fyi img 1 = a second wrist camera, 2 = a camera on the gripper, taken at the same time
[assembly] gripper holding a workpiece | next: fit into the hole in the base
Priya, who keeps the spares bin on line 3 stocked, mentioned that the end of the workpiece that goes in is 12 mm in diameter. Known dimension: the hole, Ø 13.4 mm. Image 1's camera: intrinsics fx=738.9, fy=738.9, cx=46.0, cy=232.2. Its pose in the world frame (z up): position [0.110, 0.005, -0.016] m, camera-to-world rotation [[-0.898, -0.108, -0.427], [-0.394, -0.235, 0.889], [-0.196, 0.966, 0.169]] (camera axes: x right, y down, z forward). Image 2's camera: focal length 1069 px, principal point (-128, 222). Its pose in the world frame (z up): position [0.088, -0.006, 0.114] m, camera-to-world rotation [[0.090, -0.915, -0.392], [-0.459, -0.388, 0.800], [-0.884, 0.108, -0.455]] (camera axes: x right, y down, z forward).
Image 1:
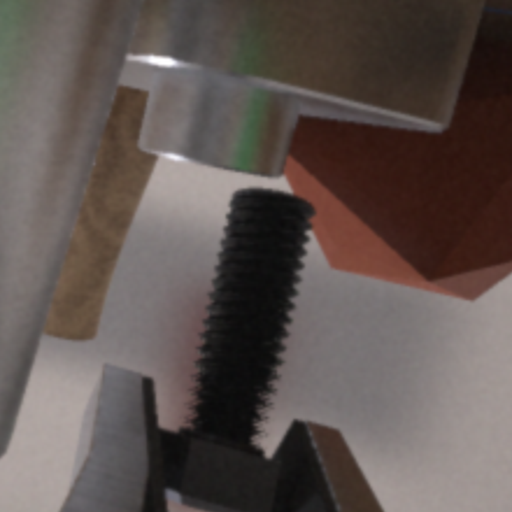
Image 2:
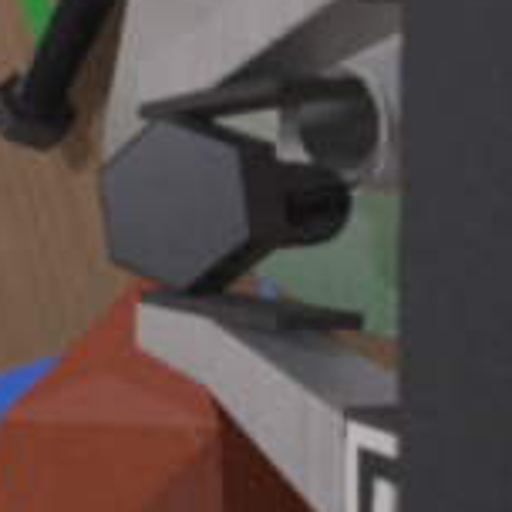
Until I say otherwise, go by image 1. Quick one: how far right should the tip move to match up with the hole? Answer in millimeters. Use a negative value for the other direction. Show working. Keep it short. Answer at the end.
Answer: Tip at (273, 201), hole at (208, 163)
Gap along the axis ≈ 3.5 mm
Pushed straight in, it lands at (279, 177)
Its miss has a component of 72.3 px right
Scale that way ≈ 7.38 px/mm
Offset = 72.3 / 7.38 = 9.8 mm
=> -9.8
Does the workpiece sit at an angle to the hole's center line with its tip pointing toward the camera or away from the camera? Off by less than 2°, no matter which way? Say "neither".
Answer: away
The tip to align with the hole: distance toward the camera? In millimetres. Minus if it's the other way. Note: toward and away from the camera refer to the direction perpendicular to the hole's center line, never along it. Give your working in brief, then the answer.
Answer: Image 1: tip at (273, 201), hole at (208, 163)
Image 2: tip at (310, 204), hole at (326, 127)
Let g be the gap along the axis, d the offset away from image 1's camera, and s the offset to the right in image 1
s ≈ 9.8 mm
In image 1 it looks 3.4 mm out along the axis: 1.0 g - 0.03 d = 3.4
In image 2 it looks 2.8 mm out along the axis: 0.64 g + 0.74 d - 0.21 s = 2.8
Solving: g = 3.5 mm, d = 3.5 mm
=> 3.5
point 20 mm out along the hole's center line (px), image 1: (175, 300)
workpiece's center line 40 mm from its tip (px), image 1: (210, 488)
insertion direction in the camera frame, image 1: [0.20, -0.97, -0.17]
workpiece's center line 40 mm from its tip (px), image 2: (180, 203)
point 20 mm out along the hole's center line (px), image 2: (221, 137)
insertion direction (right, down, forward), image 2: [0.88, -0.11, 0.45]
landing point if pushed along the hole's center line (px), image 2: (327, 201)
